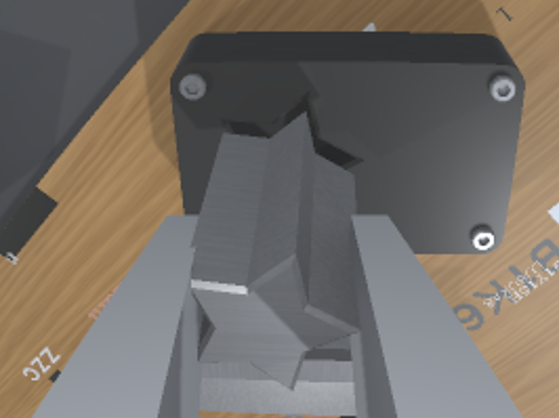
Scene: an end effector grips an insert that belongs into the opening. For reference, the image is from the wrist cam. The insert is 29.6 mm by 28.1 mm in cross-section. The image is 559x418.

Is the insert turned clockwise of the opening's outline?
Yes.
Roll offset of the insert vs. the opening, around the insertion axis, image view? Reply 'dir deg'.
cw 2
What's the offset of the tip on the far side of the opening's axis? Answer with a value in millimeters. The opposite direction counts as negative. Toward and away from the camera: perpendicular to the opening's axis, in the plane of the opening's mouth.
-5
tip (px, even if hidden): (282, 170)
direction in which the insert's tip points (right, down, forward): [0.06, -0.53, 0.85]
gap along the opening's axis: 14 mm
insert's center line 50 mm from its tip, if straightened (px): (264, 324)
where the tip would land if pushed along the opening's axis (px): (285, 141)
